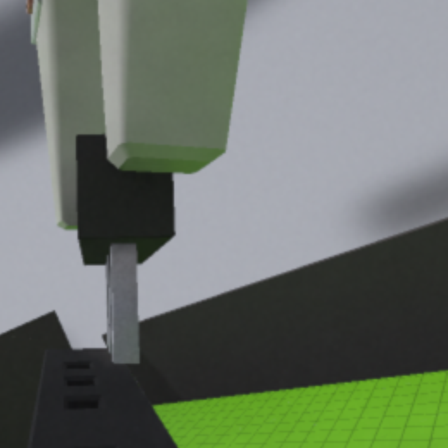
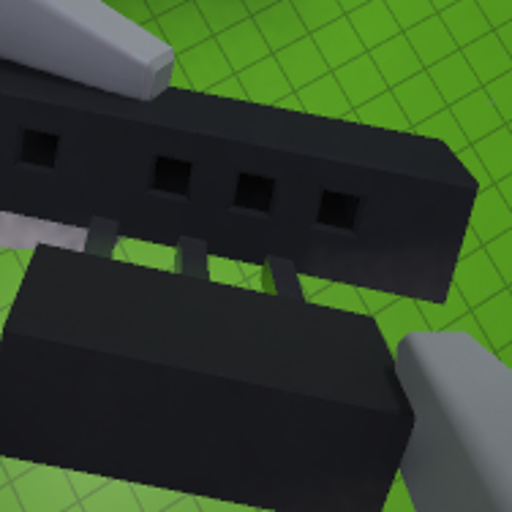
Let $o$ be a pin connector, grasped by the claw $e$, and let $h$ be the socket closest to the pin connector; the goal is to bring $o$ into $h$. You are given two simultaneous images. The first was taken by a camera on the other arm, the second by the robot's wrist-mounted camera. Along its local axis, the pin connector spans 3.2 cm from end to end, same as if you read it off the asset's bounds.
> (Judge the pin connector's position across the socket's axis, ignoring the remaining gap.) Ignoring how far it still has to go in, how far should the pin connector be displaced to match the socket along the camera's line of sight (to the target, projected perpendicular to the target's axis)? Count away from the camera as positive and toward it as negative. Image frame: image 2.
-5.8 mm
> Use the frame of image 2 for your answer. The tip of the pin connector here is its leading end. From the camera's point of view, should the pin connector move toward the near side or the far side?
Toward the near side.
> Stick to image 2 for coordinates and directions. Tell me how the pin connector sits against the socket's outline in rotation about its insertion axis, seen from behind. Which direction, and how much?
Clockwise, 4 degrees
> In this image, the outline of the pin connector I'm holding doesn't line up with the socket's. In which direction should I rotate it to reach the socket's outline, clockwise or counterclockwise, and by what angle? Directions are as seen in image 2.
Counterclockwise, 4°.
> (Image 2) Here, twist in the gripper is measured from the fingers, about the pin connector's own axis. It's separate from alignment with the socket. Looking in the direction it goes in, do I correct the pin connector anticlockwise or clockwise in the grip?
anticlockwise
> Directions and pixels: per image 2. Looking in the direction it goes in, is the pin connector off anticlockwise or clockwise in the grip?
clockwise
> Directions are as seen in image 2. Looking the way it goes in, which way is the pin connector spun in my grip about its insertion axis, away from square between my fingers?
Clockwise
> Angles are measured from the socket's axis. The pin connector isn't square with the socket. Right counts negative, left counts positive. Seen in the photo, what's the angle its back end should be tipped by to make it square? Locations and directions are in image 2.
6°
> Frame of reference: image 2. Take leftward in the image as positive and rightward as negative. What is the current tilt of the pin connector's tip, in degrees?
6°
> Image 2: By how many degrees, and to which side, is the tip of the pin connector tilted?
6° to the left
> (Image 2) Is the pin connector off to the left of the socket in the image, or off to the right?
It's off to the left.
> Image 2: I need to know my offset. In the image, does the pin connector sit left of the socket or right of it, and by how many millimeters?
Left of it, 8.1 mm
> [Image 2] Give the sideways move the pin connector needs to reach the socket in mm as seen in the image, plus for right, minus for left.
+8.1 mm
